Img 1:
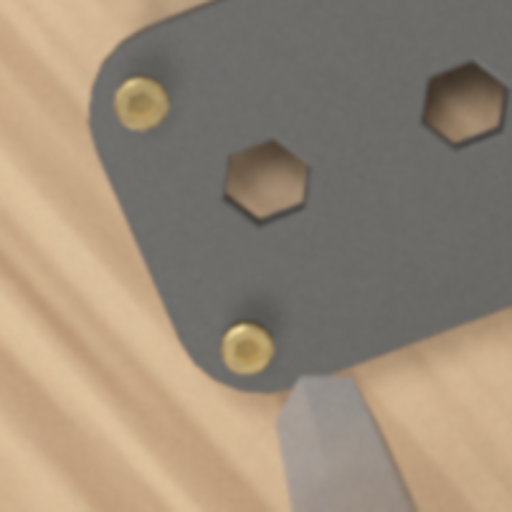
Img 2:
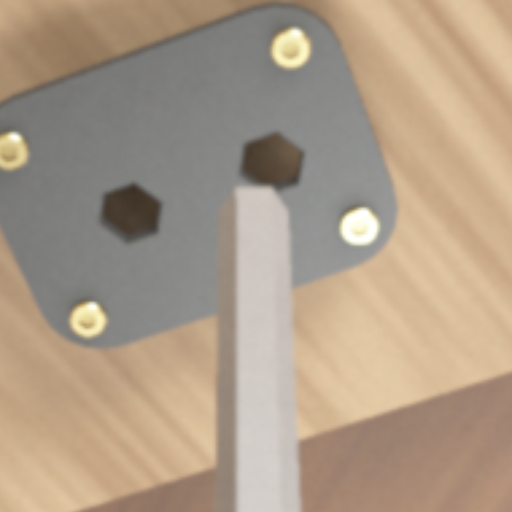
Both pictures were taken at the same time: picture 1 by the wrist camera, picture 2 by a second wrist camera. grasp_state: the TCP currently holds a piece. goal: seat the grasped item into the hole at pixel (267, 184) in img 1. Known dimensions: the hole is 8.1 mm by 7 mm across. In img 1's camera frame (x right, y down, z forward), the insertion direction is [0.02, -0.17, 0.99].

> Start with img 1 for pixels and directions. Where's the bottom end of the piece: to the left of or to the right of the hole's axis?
right

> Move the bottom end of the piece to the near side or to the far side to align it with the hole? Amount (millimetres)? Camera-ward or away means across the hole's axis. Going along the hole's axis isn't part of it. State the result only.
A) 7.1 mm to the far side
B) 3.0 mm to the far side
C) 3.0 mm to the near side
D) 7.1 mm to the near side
D

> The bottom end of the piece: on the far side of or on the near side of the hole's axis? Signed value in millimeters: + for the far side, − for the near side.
7.1

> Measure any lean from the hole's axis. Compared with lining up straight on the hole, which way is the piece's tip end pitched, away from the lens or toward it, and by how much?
Away from the lens, 14°

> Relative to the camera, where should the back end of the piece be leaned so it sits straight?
Away from the camera

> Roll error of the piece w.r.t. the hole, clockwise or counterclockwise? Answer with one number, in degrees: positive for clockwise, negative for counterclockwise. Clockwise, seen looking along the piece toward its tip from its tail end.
22

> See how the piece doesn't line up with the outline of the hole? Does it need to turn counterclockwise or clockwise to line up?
counterclockwise
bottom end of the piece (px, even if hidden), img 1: (326, 421)
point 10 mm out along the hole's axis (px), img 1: (274, 226)
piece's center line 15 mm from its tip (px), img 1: (345, 482)
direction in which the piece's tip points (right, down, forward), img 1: [0.04, 0.08, 1.00]
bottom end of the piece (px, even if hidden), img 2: (253, 208)
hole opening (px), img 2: (271, 164)
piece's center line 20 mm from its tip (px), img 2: (255, 338)
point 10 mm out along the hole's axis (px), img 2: (272, 196)
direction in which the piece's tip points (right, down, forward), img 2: [0.02, -0.63, 0.78]
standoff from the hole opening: 29.4 mm
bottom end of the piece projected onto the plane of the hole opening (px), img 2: (252, 110)
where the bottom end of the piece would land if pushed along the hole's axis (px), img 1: (295, 258)
